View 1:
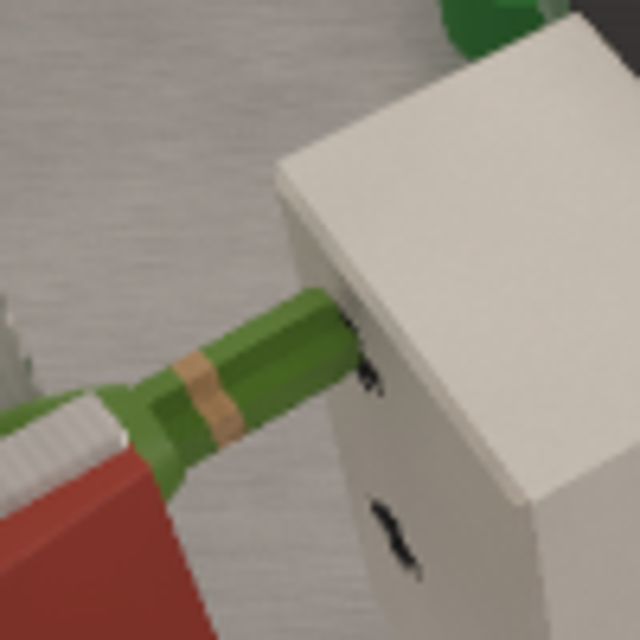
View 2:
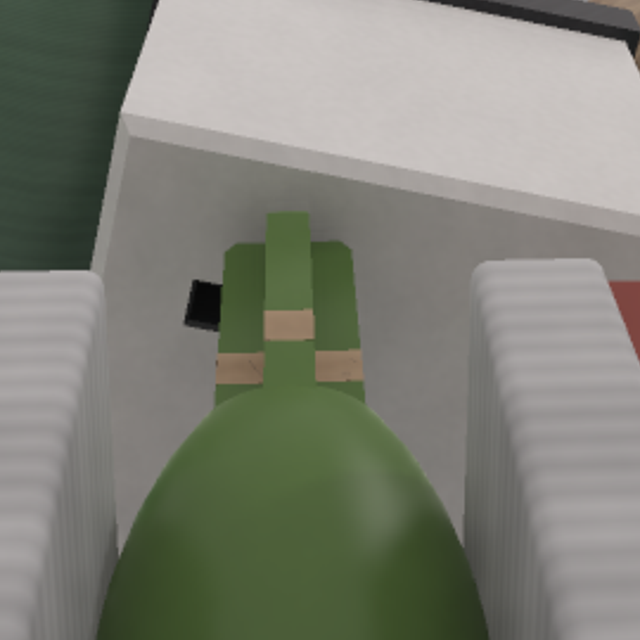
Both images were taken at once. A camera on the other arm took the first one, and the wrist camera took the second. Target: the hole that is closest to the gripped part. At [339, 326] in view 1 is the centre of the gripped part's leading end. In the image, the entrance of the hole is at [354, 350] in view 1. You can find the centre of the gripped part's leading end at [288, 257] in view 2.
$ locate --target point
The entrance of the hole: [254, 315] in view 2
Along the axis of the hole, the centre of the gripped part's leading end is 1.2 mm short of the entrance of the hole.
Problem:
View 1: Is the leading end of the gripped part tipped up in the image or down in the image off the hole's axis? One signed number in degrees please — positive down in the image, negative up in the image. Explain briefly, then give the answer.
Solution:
Leading end at [339, 326]
10 mm back along its center line: [227, 389]
If it were straight, that would be at [225, 386]
The difference has a component of 4.3 px down in the image
At about 13.13 px/mm, that's 4.3 / 13.13 = 0.3 mm
Its back end leans asin(0.3 / 10) = 2° that way, so its leading end points up in the image
=> -2
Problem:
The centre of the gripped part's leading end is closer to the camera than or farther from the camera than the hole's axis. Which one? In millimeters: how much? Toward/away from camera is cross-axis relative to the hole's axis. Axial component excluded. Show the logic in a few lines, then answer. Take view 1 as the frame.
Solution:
View 1: leading end at [339, 326], hole at [354, 350]
View 2: leading end at [288, 257], hole at [254, 315]
Let g be the gap along the axis, d the offset away from view 1's camera, and s the offset downward in view 1
s ≈ -2.2 mm
In view 1 it looks 0.2 mm out along the axis: 0.98 g + 0.2 d = 0.2
In view 2 it looks 1.7 mm across the axis (right is positive): -0.66 d + 0.75 s = 1.7
Solving: g = 1.2 mm, d = -5.1 mm
=> 5.1 mm closer
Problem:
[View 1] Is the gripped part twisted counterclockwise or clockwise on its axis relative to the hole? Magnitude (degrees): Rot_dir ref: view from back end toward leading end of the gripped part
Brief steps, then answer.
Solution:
Across its leading end, its midline runs from [329, 295] to [348, 356]
Matched to the hole, that would run from [334, 300] to [344, 351]
So it's rolled about 12° counterclockwise
=> 12° counterclockwise
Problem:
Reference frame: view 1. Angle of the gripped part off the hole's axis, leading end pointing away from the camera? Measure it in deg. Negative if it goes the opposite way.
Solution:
+2
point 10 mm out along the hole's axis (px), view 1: [243, 409]
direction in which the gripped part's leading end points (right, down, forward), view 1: [0.82, -0.47, 0.32]
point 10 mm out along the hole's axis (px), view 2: [241, 425]
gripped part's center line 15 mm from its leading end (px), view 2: [290, 427]
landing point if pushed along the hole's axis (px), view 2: [289, 245]
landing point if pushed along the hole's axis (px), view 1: [353, 319]
